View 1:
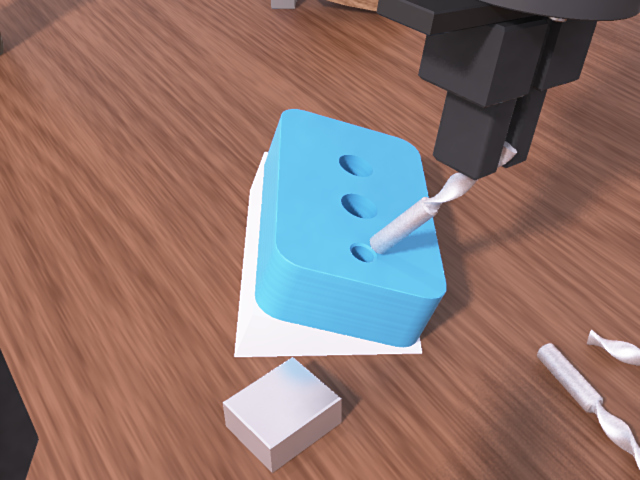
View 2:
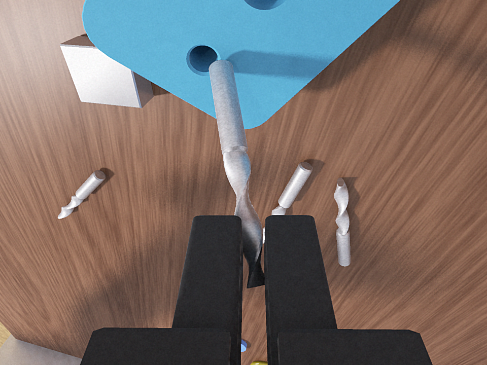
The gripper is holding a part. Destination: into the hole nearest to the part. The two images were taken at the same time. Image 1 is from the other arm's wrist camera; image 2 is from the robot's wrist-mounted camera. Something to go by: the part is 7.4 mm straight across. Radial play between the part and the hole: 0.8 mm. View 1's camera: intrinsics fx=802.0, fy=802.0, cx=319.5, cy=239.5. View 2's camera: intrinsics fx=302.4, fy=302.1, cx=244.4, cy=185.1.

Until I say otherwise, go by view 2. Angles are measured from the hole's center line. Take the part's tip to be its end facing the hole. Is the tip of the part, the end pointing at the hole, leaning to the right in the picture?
No

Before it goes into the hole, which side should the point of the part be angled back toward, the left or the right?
It should be angled back toward the right.

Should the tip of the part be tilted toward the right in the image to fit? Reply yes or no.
yes

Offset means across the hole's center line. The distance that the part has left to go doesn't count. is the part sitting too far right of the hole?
yes

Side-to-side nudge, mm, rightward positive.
-5.2 mm

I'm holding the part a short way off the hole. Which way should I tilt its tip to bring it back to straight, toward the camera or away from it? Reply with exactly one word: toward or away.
away
